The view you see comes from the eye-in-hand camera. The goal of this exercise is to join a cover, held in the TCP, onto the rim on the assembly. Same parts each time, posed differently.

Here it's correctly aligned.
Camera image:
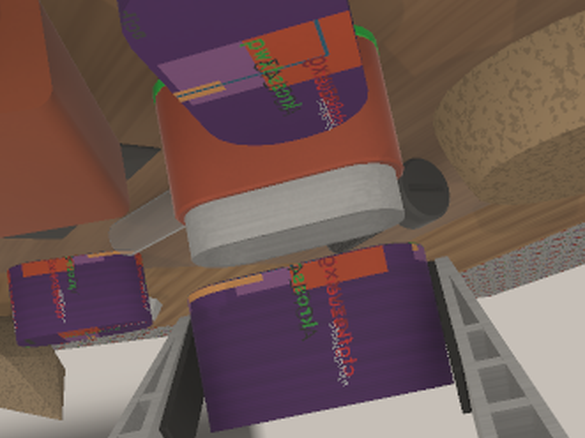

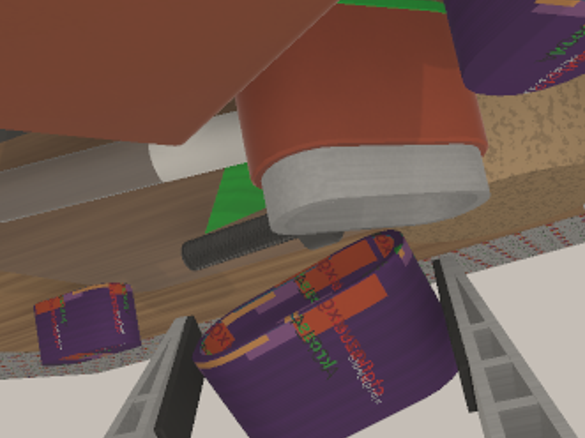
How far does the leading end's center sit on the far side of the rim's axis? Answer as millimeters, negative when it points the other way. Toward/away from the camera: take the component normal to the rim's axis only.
8.9
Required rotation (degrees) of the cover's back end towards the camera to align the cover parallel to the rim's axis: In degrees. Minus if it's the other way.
29.1
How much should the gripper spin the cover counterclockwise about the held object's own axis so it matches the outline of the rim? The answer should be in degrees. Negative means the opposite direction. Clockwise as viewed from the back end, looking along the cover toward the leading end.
-34.1
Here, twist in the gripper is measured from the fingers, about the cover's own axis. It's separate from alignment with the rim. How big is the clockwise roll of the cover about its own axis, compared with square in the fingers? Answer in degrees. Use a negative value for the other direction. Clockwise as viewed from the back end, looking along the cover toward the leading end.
4.2
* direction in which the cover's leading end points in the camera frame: [-0.50, -0.80, -0.34]
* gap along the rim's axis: 11.1 mm

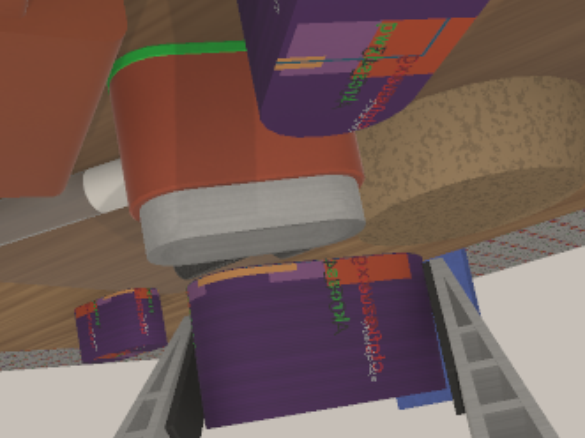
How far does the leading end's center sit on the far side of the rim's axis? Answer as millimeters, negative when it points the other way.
2.1
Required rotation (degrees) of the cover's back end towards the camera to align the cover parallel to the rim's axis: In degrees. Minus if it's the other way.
0.0
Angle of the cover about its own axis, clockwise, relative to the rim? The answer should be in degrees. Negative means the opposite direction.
3.9
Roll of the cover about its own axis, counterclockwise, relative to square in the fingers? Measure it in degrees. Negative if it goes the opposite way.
-28.3
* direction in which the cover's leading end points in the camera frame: [-0.16, -0.98, 0.13]
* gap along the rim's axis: 8.4 mm

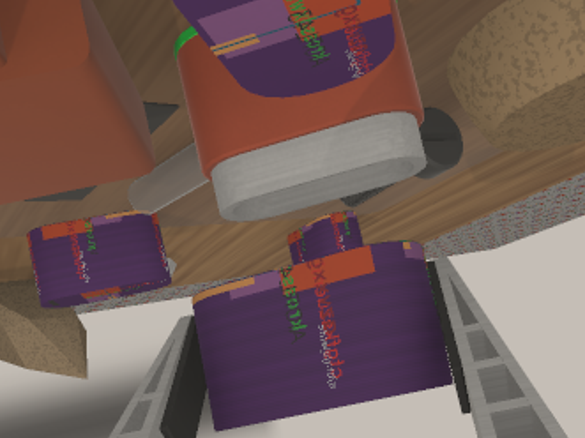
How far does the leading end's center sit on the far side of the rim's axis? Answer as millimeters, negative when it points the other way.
-3.6
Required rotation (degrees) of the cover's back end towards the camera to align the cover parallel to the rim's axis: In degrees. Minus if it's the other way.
-3.4
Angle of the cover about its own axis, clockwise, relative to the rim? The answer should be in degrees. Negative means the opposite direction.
-8.1
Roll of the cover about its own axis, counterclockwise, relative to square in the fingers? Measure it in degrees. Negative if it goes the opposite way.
9.3
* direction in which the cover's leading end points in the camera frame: [-0.20, -0.97, 0.13]
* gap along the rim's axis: 18.3 mm
